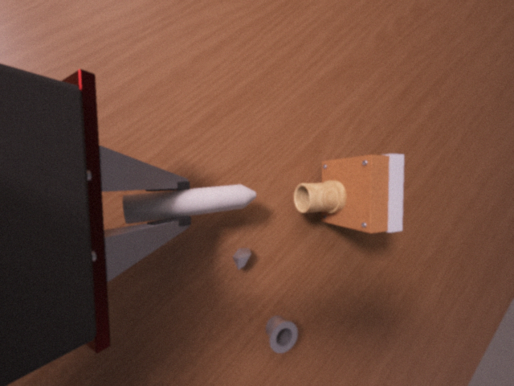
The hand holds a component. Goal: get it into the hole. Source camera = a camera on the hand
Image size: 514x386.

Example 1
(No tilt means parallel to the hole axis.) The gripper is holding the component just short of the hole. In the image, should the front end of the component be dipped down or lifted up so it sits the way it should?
down
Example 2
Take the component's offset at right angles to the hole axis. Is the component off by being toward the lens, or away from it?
Toward the lens, 2.3 mm.
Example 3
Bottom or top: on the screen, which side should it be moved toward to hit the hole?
bottom
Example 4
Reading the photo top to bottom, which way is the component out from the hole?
Toward the top
